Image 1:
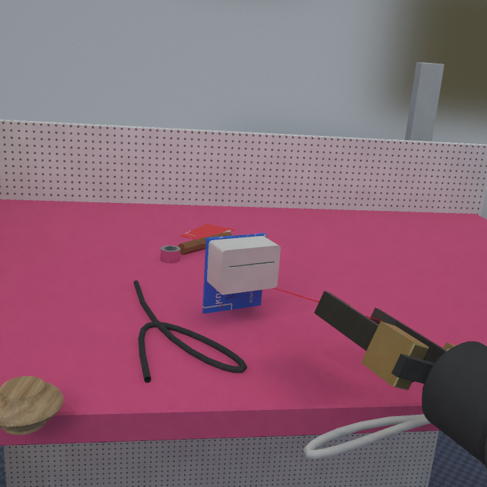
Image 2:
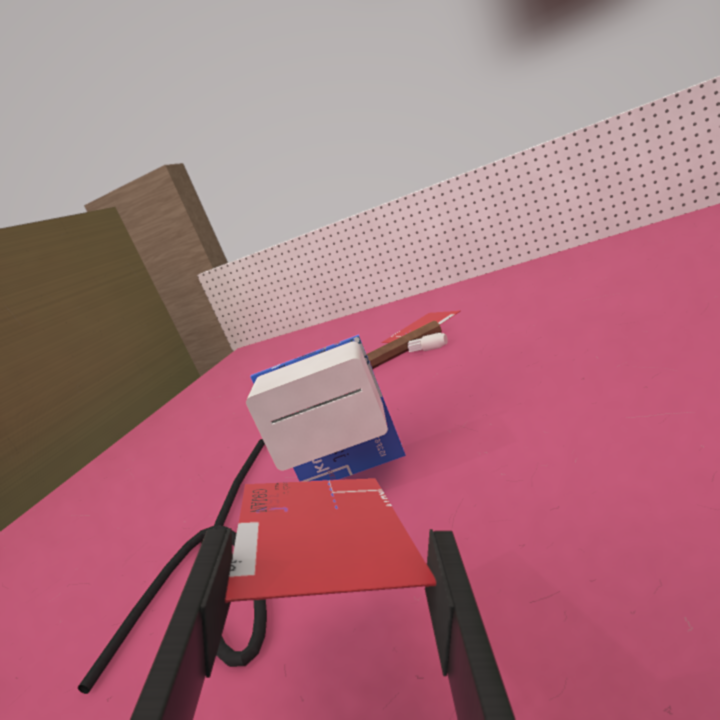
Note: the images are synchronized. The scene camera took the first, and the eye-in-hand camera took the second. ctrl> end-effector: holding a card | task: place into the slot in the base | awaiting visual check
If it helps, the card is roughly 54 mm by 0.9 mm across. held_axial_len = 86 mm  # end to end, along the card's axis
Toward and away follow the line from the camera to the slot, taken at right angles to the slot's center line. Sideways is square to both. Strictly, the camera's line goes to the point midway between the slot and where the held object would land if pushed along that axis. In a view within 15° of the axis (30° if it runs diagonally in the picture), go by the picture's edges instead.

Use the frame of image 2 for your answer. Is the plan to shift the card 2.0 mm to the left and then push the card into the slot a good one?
Not yet. Tilt the card's tail end 6° to the left and 12° further from the camera, pivoting on its tip. Roll it 22° anticlockwise, as seen from its tail end. Then make that move, and push it straight in.
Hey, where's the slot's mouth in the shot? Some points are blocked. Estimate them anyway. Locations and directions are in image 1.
[252, 264]
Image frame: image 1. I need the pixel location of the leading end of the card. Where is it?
[293, 294]
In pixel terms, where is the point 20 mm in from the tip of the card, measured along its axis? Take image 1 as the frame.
[308, 298]
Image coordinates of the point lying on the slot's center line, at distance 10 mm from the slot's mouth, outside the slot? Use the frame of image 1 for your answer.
[256, 267]
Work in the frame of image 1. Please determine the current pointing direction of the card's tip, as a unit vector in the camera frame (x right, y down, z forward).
[-0.62, -0.15, 0.77]
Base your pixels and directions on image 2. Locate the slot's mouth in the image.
[316, 406]
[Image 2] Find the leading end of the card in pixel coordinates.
[311, 482]
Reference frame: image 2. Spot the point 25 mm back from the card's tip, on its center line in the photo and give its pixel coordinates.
[316, 504]
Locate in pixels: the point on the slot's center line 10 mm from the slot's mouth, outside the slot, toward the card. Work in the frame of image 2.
[315, 413]
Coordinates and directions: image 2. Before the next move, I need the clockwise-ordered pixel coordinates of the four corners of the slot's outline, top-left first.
[272, 421], [359, 389], [360, 391], [273, 423]
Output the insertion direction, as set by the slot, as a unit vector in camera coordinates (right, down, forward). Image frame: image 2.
[-0.03, -0.29, 0.96]
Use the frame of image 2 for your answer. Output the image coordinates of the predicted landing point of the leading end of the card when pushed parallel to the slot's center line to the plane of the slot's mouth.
[319, 407]
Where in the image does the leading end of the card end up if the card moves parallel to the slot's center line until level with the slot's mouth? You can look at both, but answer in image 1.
[253, 265]
